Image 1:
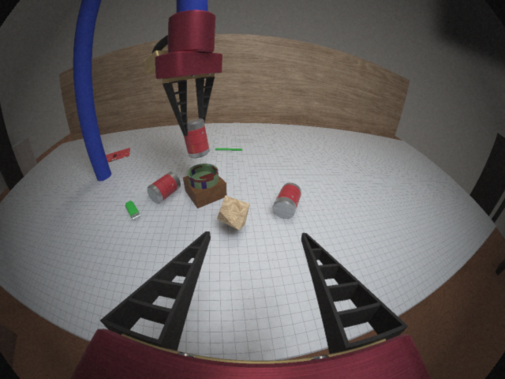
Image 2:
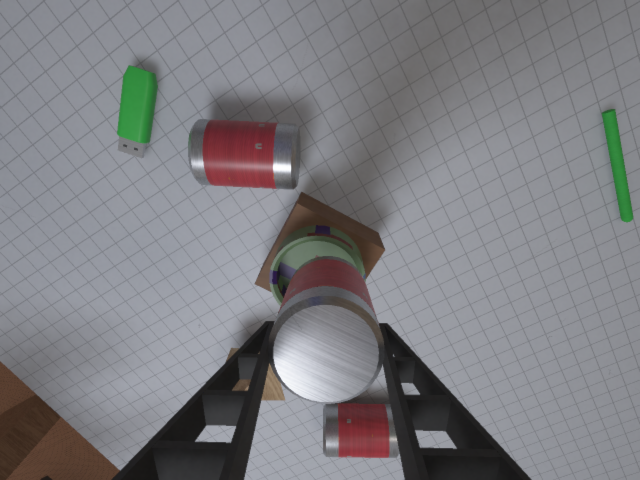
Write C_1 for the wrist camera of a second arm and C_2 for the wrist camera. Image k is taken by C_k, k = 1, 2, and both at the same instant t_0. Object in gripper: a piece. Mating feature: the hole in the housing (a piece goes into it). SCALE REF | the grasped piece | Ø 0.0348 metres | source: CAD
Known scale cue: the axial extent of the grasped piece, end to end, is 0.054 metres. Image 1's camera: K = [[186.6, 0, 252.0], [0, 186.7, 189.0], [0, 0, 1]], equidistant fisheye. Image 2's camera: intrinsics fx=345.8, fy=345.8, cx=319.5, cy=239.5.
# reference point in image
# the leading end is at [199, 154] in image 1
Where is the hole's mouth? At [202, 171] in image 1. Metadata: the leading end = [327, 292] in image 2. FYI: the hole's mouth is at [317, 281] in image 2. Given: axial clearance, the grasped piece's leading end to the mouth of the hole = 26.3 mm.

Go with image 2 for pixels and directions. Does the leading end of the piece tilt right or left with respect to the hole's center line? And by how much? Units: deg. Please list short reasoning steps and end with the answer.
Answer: Leading end at [327, 292]
50 mm back along its center line: [325, 348]
If it were straight, that would be at [326, 372]
The difference has a component of 2.1 px left
At about 3.27 px/mm, that's 2.1 / 3.27 = 0.6 mm
Its tail end leans asin(0.6 / 50) = 1° that way, so its leading end points right
Answer: right, 1°
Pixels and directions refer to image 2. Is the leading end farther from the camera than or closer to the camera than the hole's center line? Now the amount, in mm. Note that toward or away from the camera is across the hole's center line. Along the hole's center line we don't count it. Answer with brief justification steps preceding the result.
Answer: Image 2: leading end at [327, 292], hole at [317, 281]
Image 1: leading end at [199, 154], hole at [202, 171]
Let g be the gap along the axis, d the offset away from image 2's camera, and s the offset to the right in image 2
s ≈ 5.2 mm
In image 2 it looks 4.8 mm out along the axis: 0.46 g + 0.89 d - 0.03 s = 4.8
In image 1 it looks 27.3 mm out along the axis: 0.86 g - 0.34 d + 0.38 s = 27.3
Solving: g = 26.3 mm, d = -8.0 mm
Answer: closer, 8.0 mm
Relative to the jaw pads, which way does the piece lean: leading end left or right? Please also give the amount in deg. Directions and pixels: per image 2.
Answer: 0°
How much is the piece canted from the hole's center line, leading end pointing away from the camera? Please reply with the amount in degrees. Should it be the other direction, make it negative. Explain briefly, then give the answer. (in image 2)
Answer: If it were straight, the piece would be seen about 29° from end-on
It's seen about 19° from end-on
Its tail end leans 29 - 19 = 10° closer to the camera, so its leading end points farther from the camera
Answer: 10
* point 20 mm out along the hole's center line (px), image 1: [201, 160]
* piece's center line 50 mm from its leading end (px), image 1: [192, 123]
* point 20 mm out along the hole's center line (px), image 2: [315, 300]
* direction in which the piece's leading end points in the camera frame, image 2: [0.03, -0.18, 0.98]
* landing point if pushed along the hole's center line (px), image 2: [327, 267]
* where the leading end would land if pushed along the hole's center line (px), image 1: [200, 168]
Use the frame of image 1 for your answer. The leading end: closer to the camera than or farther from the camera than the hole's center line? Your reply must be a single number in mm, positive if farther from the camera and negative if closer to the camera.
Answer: 9.2
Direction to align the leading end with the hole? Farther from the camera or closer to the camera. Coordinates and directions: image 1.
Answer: closer
